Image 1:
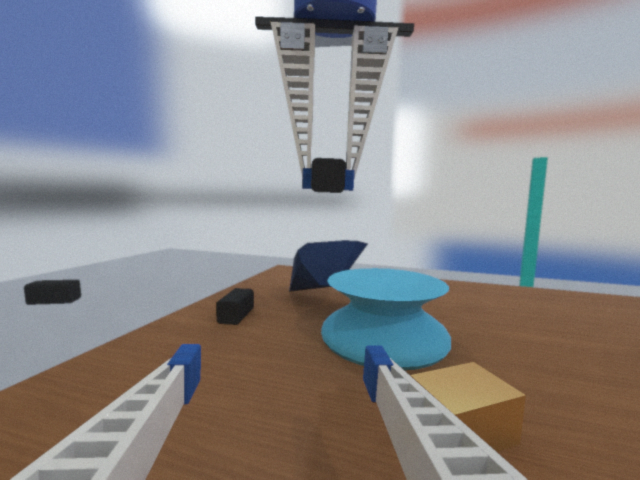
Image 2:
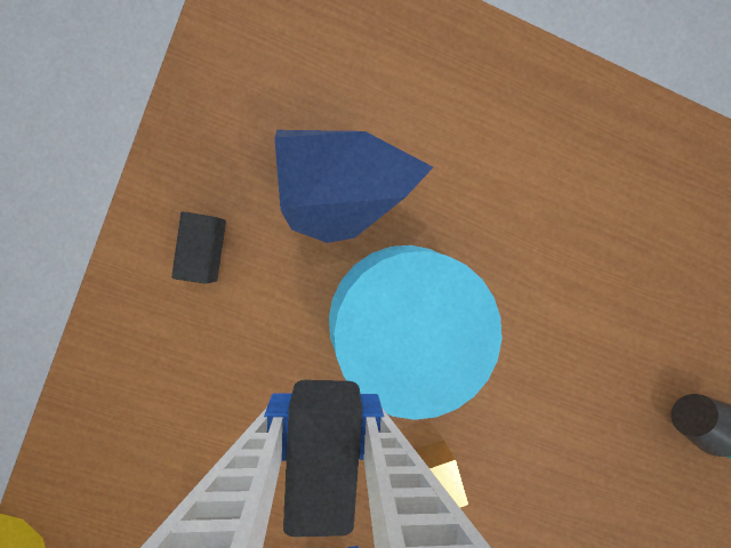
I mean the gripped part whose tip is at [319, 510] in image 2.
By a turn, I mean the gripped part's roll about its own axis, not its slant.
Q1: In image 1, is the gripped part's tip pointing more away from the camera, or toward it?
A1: Toward
